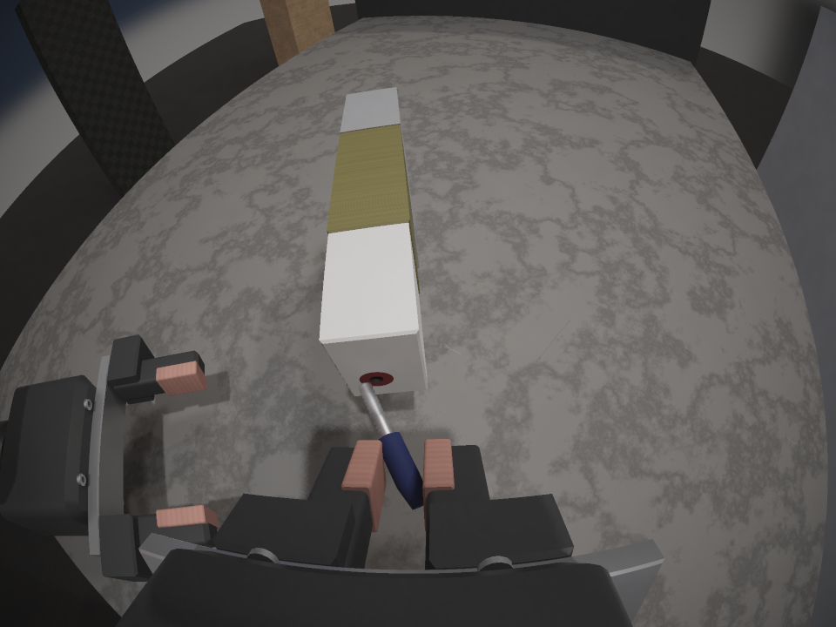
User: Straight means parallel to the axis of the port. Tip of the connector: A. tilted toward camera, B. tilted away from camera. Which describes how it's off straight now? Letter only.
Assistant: B

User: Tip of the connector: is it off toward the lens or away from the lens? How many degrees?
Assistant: Away from the lens, 3°

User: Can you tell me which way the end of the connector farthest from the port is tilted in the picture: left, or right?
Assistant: Right

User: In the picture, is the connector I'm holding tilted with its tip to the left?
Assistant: Yes

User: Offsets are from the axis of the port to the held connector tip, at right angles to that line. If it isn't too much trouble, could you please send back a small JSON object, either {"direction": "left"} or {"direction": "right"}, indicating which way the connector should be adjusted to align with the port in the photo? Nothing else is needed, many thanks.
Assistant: {"direction": "right"}

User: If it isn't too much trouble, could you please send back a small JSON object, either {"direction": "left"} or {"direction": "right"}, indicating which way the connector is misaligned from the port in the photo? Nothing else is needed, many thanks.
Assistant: {"direction": "left"}
